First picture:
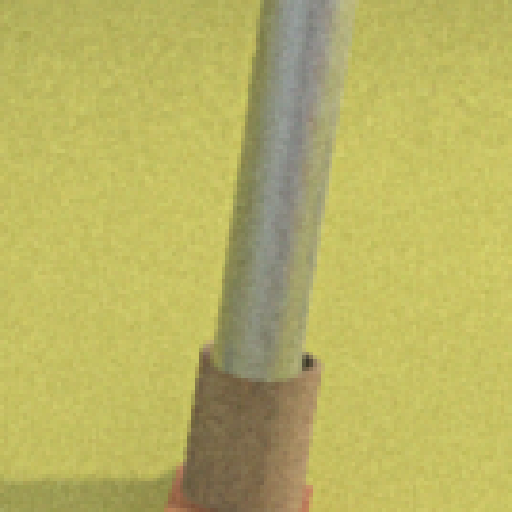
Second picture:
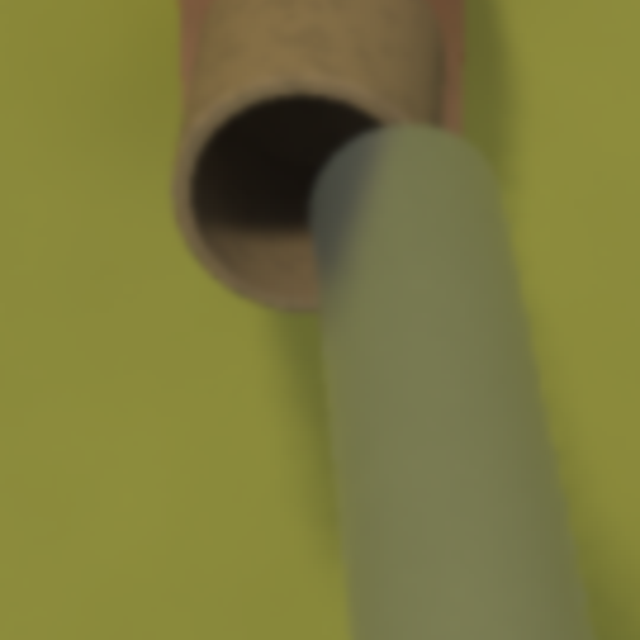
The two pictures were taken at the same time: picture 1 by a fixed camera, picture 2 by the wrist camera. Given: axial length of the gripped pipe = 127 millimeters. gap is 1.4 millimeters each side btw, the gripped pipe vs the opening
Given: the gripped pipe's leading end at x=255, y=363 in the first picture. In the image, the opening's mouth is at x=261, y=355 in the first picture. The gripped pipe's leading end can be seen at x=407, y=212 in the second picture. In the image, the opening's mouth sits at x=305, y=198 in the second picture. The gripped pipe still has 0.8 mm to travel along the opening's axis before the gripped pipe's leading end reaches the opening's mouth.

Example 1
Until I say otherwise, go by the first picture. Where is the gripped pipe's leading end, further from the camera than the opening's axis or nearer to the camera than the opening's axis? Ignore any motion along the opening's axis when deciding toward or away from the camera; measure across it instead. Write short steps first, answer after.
The first picture: leading end at x=255, y=363, opening at x=261, y=355
The second picture: leading end at x=407, y=212, opening at x=305, y=198
Let g be the gap along the axis, d the offset away from the first picture's camera, and s the offset to the right in the first picture
s ≈ -0.7 mm
In the first picture it looks -1.4 mm out along the axis: 0.96 g + 0.29 d = -1.4
In the second picture it looks 7.7 mm across the axis (right is positive): -0.99 d - 0.14 s = 7.7
Solving: g = 0.9 mm, d = -7.7 mm
Answer: nearer
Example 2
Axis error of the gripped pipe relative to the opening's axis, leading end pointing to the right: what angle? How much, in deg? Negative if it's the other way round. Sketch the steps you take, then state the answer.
Leading end at x=255, y=363
50 mm back along its center line: x=298, y=71
If it were straight, that would be at x=299, y=64
The difference has a component of 0.3 px to the right
At about 6.51 px/mm, that's 0.3 / 6.51 = 0.0 mm
Its tail end leans asin(0.0 / 50) = 0° that way
Answer: 0
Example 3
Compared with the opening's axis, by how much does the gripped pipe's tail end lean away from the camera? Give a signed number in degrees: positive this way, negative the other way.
-6
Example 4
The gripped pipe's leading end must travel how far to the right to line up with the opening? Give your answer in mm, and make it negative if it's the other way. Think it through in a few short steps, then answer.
Leading end at x=255, y=363, opening at x=261, y=355
Gap along the axis ≈ 0.8 mm
Pushed straight in, it lands at x=255, y=368
Its miss has a component of 4.4 px to the left
Scale that way ≈ 6.23 px/mm
Offset = 4.4 / 6.23 = 0.7 mm
Answer: 0.7
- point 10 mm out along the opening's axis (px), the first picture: x=269, y=298
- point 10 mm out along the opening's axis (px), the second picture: x=297, y=262
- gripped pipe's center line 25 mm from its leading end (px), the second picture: x=432, y=381
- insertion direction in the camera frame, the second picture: [0.00, -0.54, 0.84]
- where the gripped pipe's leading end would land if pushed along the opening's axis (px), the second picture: x=407, y=207
